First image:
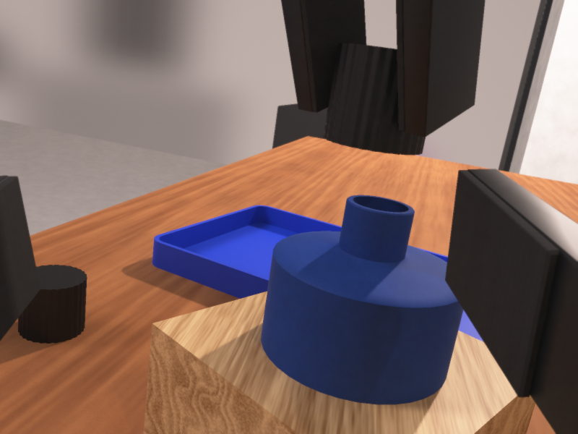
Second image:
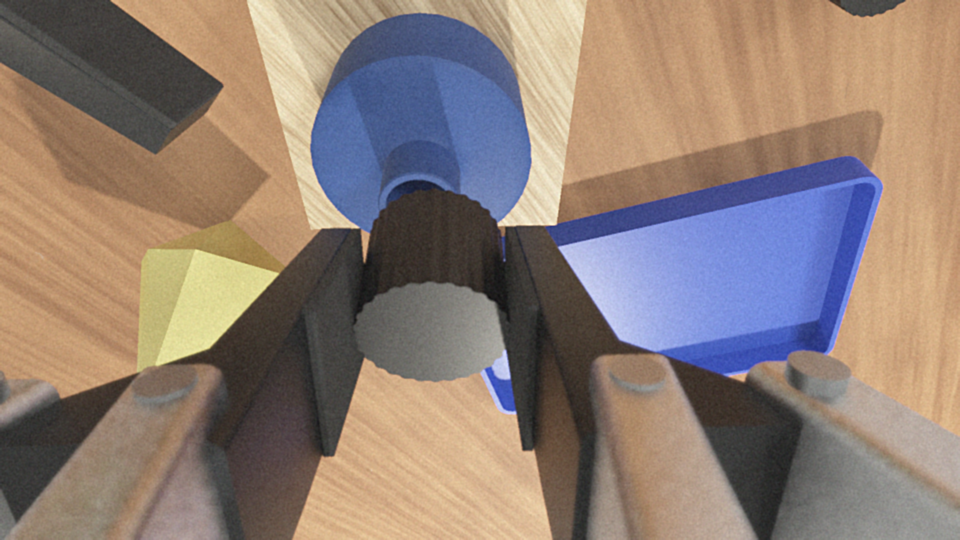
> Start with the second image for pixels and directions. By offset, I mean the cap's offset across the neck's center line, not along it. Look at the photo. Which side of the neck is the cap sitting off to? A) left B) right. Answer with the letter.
B
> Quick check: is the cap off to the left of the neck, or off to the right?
It's off to the right.
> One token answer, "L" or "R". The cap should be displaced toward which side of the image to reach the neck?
L
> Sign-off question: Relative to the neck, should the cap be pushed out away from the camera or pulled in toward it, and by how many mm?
Out away from the camera, 3.1 mm
